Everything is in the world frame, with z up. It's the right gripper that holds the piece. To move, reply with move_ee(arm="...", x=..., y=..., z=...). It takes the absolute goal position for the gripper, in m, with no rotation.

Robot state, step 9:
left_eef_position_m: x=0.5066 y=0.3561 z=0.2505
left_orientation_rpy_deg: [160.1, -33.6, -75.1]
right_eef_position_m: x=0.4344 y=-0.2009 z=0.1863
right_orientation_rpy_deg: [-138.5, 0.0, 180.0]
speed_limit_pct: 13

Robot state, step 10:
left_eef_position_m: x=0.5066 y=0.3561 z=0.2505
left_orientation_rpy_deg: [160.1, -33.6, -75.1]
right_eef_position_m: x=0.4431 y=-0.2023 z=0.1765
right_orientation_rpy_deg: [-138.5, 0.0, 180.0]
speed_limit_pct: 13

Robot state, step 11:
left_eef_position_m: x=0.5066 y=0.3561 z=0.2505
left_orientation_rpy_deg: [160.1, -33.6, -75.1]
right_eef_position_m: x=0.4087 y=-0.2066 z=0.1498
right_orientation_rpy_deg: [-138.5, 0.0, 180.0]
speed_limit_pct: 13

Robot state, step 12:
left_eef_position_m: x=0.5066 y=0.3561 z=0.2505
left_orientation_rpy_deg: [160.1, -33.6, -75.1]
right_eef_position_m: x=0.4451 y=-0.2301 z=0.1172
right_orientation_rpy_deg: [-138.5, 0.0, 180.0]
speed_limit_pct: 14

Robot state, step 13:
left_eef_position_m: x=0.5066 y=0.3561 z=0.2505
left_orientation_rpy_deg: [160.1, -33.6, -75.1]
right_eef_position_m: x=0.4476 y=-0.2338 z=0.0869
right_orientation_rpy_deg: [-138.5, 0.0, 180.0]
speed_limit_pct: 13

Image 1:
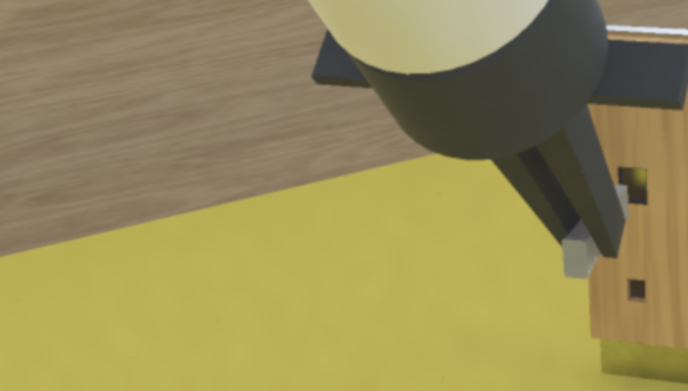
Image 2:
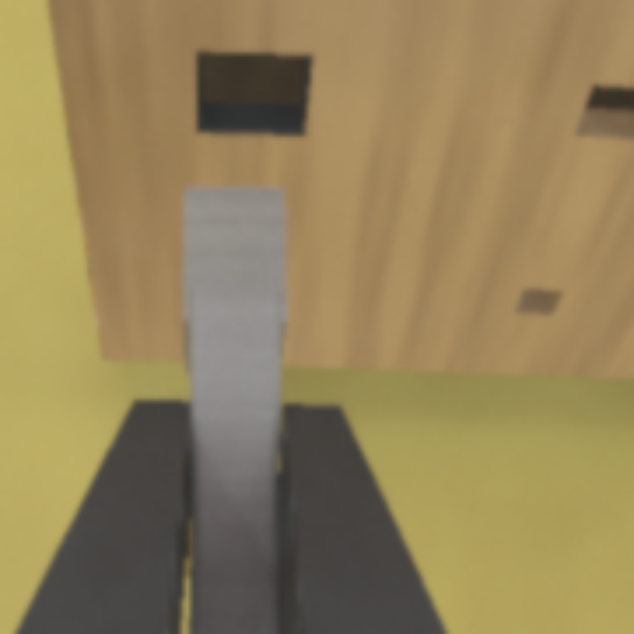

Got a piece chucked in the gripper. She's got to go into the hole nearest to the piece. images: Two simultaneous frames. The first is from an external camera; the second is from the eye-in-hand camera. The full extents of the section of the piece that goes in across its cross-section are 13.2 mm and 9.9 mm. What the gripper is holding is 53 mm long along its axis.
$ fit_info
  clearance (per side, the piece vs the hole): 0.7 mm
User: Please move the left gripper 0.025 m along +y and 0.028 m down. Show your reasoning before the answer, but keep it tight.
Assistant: Now at x=0.5066 y=0.3561 z=0.2505
Move by x=0.0000 y=0.0250 z=-0.0280
x: 0.5066 + 0.0000 = 0.5066
y: 0.3561 + 0.0250 = 0.3811
z: 0.2505 - 0.0280 = 0.2225
Answer: move_ee(arm="left", x=0.5066, y=0.3811, z=0.2225)
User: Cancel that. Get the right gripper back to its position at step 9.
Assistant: move_ee(arm="right", x=0.4344, y=-0.2009, z=0.1863)
